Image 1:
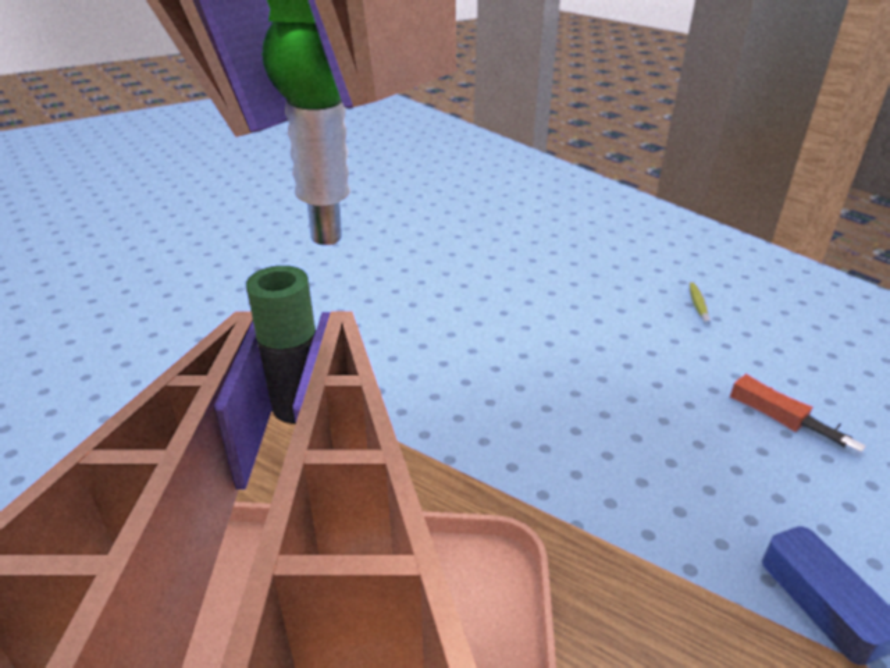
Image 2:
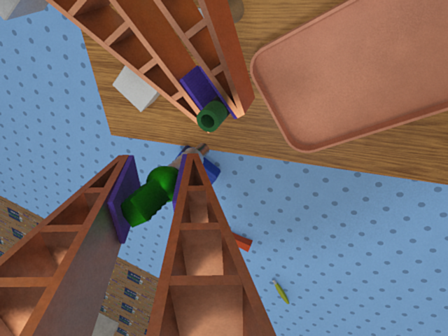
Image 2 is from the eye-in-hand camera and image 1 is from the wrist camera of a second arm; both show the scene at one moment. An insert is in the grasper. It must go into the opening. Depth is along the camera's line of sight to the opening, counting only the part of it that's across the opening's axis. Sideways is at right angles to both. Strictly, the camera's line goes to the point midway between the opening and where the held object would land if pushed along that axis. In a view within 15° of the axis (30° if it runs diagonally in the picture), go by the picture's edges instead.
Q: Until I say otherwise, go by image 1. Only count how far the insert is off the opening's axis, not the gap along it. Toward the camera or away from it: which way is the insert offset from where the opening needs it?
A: Away
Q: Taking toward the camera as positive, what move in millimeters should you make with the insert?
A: 5.8 mm
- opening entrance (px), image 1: (277, 280)
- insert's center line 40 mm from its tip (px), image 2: (132, 213)
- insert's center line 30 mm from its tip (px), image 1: (307, 10)
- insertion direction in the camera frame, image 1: [0.00, 0.80, 0.60]
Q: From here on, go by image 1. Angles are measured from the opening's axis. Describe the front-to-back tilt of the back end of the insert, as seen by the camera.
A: Leaning toward the camera
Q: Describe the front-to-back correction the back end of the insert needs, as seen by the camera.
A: Leaning away from the camera
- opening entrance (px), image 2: (207, 121)
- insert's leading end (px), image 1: (326, 237)
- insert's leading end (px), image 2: (204, 148)
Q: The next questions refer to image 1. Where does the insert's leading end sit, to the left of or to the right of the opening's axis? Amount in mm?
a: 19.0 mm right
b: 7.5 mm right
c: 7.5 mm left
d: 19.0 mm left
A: b
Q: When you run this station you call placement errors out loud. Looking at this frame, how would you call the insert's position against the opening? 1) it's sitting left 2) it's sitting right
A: 2
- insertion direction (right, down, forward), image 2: [0.36, -0.53, 0.77]
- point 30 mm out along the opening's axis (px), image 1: (234, 45)
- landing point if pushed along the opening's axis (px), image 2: (207, 144)
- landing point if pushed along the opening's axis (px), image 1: (328, 253)
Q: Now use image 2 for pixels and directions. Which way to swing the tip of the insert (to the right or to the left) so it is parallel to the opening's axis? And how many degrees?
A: left, 5 degrees
